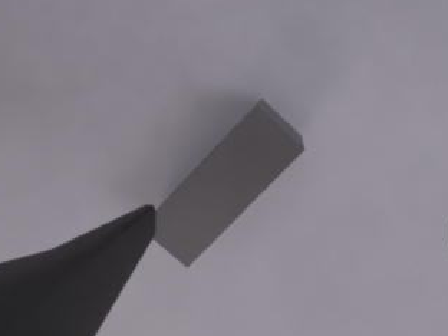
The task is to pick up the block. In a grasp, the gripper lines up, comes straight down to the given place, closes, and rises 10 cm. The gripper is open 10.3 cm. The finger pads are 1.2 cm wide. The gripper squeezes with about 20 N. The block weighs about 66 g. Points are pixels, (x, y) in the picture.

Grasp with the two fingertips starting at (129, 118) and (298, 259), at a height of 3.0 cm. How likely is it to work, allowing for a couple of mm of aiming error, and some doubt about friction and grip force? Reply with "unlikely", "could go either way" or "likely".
could go either way
